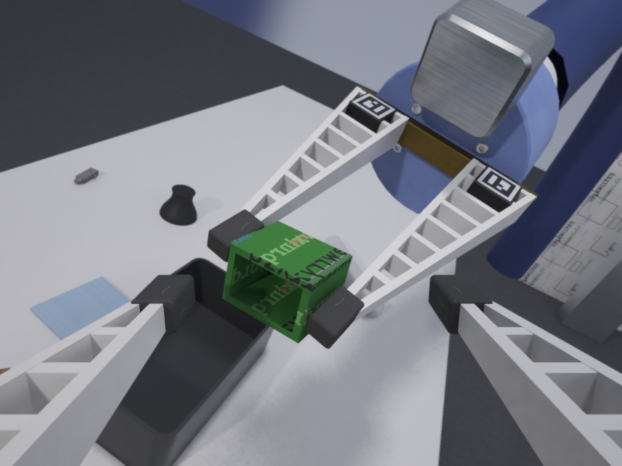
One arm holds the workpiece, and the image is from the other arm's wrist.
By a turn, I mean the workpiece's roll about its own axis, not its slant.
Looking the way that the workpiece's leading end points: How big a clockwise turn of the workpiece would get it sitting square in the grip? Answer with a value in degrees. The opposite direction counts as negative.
-14
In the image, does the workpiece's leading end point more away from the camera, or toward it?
toward
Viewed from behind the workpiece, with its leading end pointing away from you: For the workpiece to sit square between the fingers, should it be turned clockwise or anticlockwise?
anticlockwise
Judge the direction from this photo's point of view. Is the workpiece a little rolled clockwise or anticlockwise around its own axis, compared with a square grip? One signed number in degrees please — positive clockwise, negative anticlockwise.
-14
